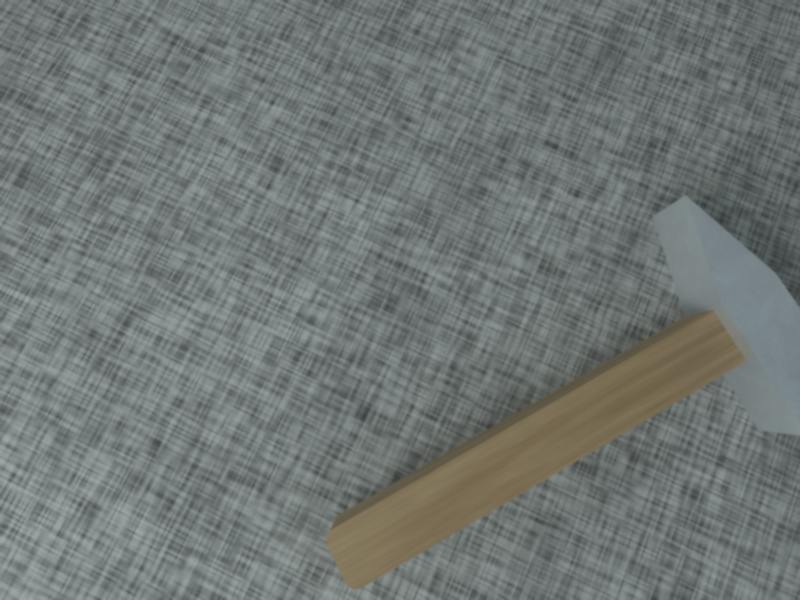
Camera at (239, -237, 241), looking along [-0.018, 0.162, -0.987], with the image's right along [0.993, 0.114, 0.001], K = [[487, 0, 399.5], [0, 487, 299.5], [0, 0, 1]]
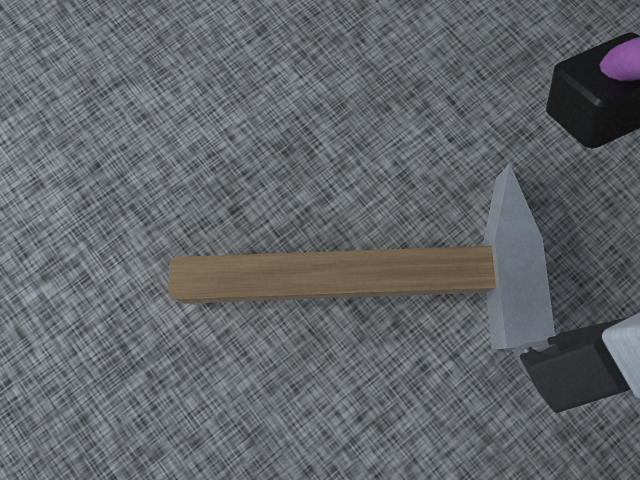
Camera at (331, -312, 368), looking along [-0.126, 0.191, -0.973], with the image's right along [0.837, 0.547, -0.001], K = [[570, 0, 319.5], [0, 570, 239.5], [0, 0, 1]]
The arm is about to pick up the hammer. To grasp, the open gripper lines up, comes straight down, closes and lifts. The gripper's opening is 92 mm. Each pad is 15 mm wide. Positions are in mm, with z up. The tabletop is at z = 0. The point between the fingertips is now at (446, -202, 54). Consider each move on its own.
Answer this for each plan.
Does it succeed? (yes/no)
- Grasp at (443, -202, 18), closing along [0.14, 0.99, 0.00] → no
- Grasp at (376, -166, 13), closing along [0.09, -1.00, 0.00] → no
